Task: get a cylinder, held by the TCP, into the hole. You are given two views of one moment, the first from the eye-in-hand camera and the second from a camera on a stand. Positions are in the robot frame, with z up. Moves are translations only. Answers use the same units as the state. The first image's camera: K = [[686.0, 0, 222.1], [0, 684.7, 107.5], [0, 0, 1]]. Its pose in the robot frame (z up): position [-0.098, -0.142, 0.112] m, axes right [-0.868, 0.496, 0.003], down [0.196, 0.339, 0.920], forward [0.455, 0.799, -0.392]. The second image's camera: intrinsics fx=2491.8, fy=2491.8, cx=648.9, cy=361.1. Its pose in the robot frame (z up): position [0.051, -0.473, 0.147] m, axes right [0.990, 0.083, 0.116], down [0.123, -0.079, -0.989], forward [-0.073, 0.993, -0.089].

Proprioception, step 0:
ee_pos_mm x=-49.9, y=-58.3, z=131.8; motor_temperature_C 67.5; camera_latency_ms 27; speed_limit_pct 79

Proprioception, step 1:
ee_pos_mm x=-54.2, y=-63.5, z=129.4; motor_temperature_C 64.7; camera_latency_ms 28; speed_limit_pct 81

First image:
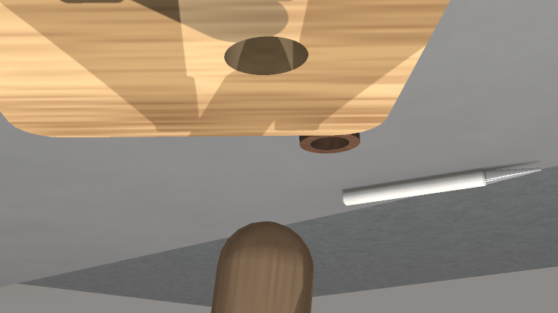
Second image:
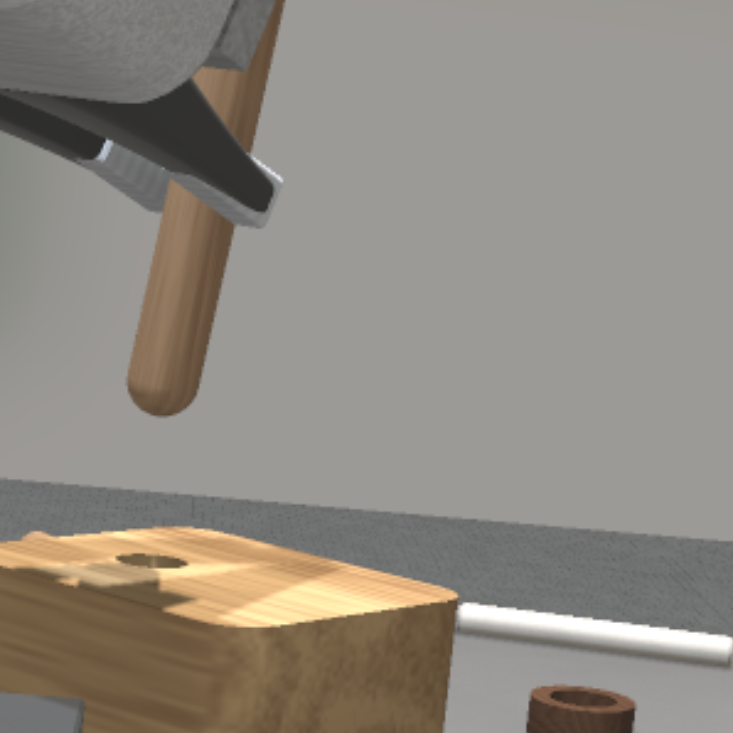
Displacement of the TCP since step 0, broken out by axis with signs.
x=-4.3, y=-5.2, z=-2.4
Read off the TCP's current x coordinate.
-54.2
